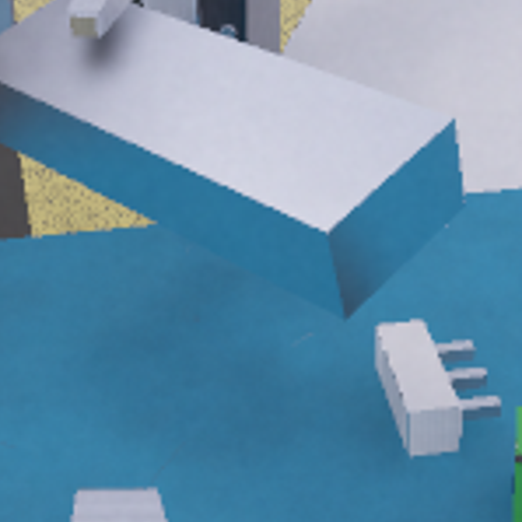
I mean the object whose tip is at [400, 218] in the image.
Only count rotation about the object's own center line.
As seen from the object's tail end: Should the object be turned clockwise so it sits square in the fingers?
no
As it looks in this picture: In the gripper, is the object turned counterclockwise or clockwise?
counterclockwise
